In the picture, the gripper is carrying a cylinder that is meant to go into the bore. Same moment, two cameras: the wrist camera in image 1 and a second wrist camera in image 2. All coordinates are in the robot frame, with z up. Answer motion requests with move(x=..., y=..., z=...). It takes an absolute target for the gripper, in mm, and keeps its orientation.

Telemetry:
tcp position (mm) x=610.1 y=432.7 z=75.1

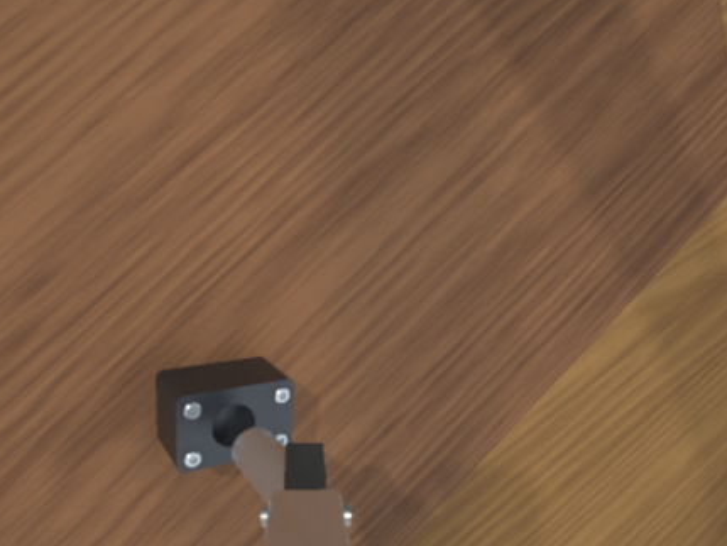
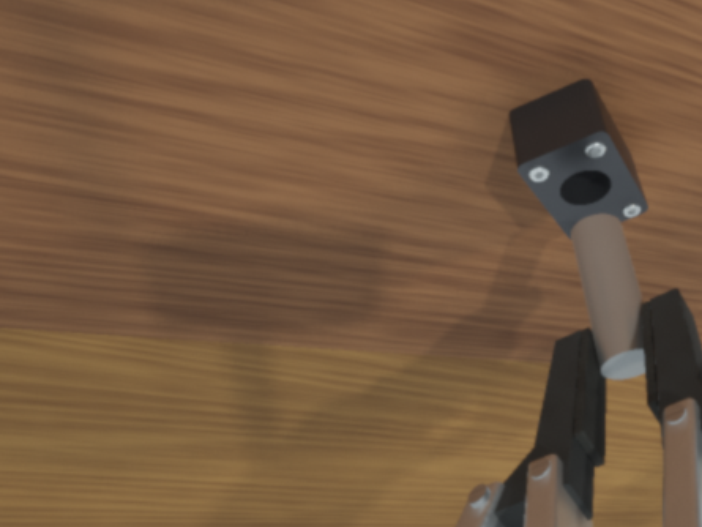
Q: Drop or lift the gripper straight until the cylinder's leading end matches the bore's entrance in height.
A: move(x=610.1, y=432.7, z=57.8)
